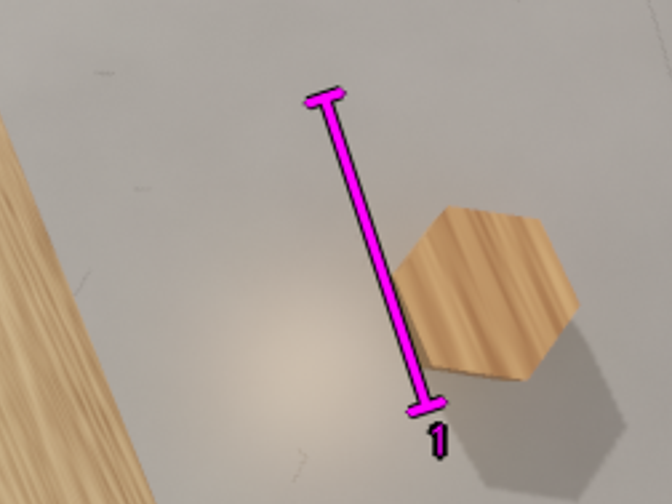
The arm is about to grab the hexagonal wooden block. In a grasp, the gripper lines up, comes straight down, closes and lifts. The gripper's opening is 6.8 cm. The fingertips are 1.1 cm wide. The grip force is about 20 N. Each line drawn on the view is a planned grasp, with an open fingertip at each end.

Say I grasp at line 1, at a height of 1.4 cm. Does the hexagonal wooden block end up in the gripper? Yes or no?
No
